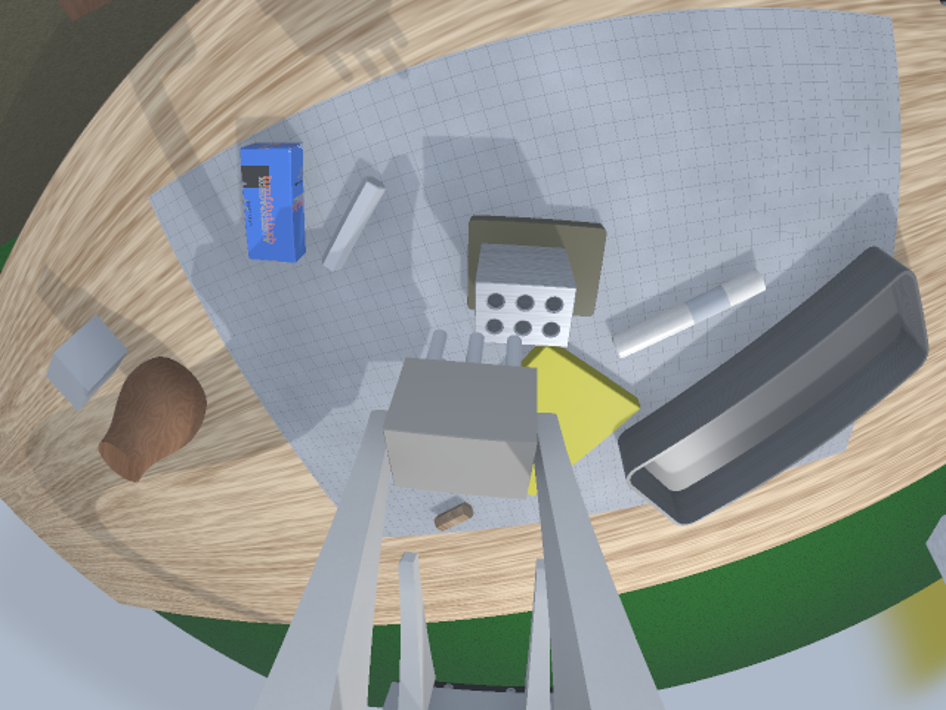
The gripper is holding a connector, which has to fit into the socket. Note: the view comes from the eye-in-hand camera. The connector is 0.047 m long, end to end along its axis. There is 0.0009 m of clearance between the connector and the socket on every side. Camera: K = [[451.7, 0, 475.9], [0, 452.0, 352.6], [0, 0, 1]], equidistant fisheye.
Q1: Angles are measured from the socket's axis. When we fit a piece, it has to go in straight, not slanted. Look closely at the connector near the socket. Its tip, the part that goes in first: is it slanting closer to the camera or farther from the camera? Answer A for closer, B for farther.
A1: A
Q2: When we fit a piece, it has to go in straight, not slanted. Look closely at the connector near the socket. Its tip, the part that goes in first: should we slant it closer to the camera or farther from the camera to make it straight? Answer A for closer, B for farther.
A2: B
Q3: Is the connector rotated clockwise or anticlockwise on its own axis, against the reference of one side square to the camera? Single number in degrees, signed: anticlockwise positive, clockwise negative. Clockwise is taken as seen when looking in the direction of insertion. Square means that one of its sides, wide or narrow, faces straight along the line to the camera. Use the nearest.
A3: 5
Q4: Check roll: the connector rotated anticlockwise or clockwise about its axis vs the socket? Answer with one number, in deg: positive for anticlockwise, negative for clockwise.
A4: 0
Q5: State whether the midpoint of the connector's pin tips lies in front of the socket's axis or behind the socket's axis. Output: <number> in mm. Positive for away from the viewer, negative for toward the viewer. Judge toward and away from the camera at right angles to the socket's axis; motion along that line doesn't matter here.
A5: -8.4
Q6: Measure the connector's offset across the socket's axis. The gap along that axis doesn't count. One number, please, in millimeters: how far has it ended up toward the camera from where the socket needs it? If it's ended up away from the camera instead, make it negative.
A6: +8.4 mm
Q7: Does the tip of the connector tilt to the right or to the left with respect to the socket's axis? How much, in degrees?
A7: 2° right
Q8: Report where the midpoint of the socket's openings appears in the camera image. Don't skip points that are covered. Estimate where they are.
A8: [523, 315]
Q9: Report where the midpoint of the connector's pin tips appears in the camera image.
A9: [476, 352]
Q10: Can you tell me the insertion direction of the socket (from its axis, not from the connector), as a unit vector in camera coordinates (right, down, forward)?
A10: [0.07, -0.56, 0.82]
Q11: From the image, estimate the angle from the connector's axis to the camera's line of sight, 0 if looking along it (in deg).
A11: 40
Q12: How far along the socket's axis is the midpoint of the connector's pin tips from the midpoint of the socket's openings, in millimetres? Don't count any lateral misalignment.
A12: 40.4 mm
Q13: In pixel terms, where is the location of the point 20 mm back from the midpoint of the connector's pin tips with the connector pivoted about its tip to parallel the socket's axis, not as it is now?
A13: [472, 390]
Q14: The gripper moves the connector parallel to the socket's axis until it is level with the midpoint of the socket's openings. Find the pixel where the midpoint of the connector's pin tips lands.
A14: [483, 296]
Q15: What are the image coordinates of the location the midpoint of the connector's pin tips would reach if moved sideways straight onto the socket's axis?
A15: [526, 374]
